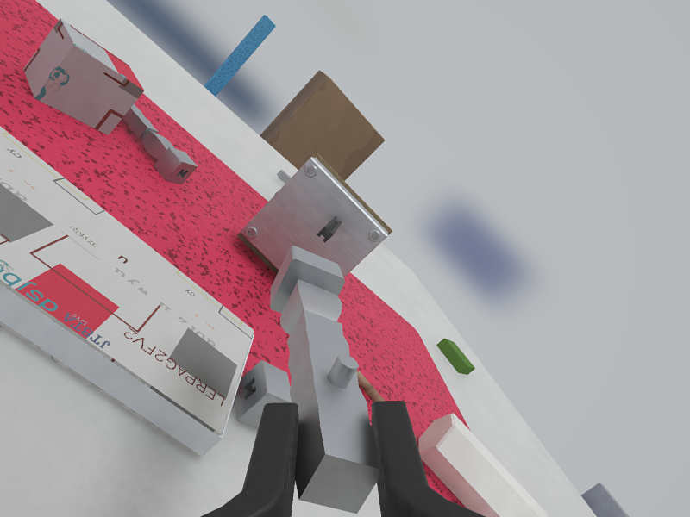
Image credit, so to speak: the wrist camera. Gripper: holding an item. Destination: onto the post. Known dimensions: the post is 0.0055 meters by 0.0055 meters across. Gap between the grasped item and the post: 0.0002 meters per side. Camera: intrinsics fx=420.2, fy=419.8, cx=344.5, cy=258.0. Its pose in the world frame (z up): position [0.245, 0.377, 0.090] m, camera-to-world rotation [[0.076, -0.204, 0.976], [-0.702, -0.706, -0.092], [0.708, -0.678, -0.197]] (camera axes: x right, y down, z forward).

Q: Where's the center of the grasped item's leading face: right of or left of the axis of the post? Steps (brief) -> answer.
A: Leading end at [304, 277], post at [324, 234]
Gap along the axis ≈ 69.9 mm
Pushed straight on, it lands at [331, 239]
Its miss has a component of 6.1 px right
Scale that way ≈ 2.18 px/mm
Offset = 6.1 / 2.18 = 2.8 mm
Answer: right
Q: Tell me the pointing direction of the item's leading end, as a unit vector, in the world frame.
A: [0.96, 0.25, -0.07]
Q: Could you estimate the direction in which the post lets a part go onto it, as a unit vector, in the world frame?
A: [1.00, 0.00, 0.00]
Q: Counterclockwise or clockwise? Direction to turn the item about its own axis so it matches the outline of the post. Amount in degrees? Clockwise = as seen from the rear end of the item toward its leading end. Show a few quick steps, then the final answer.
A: Across its leading end, its midline runs from [280, 267] to [328, 287]
Matched to the post, that would run from [285, 260] to [323, 293]
So it's rolled about 19° counterclockwise
Answer: 19° clockwise
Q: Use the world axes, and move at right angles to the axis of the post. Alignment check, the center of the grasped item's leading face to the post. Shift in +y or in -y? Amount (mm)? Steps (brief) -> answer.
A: Move right ≈ -2.8 mm, along [0.00, -0.70, 0.71]
Move down in the image ≈ -2.4 mm, along [0.00, -0.71, -0.70]
y: -2.8 × -0.7 + -2.4 × -0.71 = 3.7 mm
Answer: 3.7 mm +y
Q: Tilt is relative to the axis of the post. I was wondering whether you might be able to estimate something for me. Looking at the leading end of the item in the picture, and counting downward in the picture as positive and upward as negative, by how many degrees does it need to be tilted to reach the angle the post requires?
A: +8°
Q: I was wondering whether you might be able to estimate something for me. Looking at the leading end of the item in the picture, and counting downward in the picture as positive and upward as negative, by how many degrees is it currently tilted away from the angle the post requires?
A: -8°
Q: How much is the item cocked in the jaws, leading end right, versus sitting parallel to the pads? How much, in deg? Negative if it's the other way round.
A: -7
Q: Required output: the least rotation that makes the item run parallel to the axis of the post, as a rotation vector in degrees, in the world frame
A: [0, -4, -15]
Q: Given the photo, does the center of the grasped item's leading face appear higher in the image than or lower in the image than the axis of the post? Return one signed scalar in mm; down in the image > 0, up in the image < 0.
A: +2.4
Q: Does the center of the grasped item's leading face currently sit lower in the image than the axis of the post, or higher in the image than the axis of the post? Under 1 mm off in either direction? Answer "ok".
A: lower
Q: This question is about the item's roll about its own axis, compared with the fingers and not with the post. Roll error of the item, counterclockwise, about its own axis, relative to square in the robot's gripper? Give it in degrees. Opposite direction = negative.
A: -27
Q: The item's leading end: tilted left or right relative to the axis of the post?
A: left
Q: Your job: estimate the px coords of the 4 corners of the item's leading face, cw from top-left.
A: [291, 244], [340, 264], [317, 309], [269, 290]
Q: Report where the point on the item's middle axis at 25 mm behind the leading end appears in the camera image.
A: [311, 316]
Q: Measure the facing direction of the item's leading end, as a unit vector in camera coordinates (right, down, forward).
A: [-0.16, -0.33, 0.93]
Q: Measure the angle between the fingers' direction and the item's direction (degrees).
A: 8
